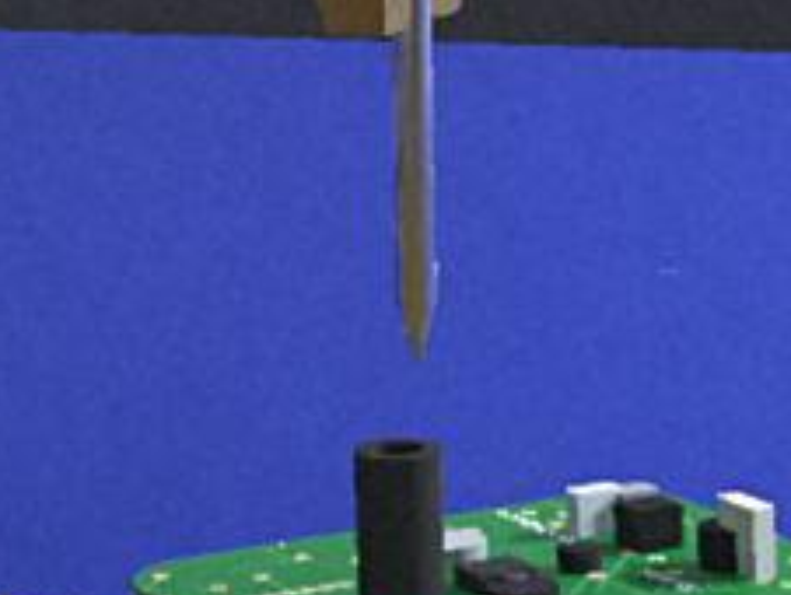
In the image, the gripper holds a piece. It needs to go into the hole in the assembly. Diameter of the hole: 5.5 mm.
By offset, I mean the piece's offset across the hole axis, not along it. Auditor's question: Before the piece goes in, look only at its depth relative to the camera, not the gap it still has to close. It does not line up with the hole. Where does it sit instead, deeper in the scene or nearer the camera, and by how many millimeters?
Deeper in the scene, 6.5 mm

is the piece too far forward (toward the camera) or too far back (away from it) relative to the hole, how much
too far back, 6.5 mm

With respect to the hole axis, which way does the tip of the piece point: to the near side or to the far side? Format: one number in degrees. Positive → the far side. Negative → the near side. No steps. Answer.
-1

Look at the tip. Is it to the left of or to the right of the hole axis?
Right
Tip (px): [416, 362]
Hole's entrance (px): [396, 448]
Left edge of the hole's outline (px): [369, 449]
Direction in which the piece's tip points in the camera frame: [0.02, 1.00, 0.05]
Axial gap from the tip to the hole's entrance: 7.2 mm
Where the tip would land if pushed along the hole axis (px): [419, 432]
